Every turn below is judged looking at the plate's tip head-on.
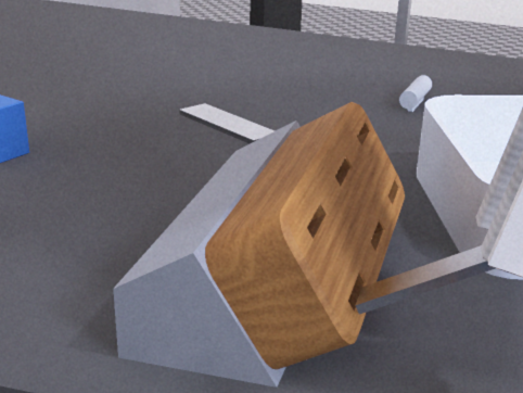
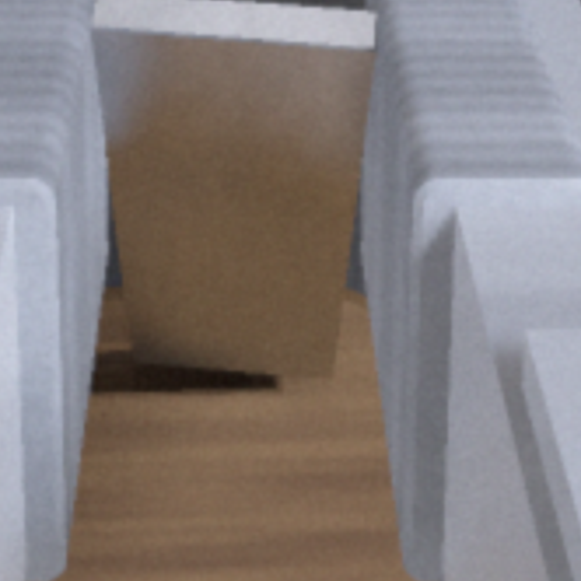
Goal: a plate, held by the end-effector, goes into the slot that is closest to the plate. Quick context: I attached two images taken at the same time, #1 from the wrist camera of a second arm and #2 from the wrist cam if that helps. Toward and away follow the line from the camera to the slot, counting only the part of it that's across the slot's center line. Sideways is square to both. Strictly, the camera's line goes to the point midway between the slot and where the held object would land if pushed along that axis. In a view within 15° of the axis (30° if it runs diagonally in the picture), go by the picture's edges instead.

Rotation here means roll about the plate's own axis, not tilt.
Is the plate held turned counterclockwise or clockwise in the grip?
Counterclockwise
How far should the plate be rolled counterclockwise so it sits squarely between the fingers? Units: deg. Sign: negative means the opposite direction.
-5.1
